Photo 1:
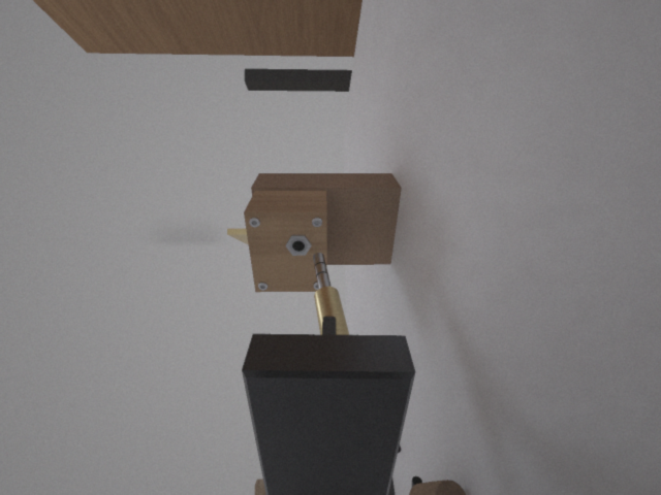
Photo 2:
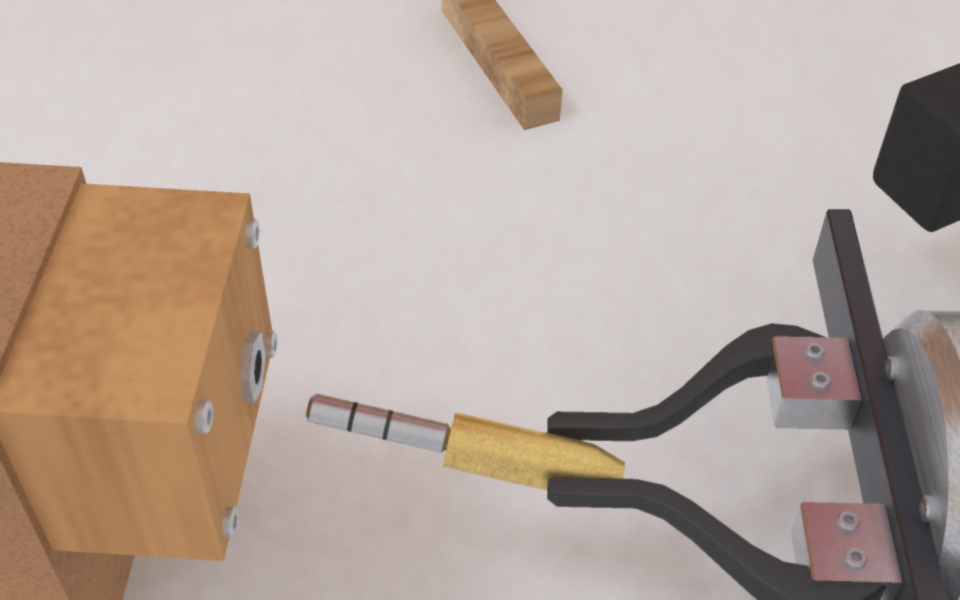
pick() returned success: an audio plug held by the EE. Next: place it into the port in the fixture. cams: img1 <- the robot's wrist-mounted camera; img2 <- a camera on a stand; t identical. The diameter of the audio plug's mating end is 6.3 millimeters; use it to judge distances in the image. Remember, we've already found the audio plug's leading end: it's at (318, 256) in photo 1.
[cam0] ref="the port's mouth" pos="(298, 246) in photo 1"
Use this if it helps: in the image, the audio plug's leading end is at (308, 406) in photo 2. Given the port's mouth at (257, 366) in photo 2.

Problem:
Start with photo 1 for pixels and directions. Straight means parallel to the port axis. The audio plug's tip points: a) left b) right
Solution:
a
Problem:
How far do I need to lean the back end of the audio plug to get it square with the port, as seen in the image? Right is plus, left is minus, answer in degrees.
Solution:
-8°
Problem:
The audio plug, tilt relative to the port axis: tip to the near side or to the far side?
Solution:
near side
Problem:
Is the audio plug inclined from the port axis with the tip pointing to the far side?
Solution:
no
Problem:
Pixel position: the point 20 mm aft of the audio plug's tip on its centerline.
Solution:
(323, 280)
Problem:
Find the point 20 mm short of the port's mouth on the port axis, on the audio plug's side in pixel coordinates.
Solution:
(296, 265)
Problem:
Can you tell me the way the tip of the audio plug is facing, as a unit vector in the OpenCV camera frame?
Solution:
[-0.16, -0.60, 0.79]
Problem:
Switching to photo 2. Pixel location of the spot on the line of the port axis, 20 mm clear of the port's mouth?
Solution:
(356, 373)
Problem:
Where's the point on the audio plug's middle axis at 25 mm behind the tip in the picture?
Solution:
(425, 433)
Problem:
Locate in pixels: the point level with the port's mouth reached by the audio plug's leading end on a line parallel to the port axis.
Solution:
(263, 403)
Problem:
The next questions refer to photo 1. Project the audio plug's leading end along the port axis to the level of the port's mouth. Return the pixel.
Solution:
(318, 247)
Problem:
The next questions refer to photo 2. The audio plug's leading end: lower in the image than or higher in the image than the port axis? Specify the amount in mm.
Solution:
7.4 mm lower
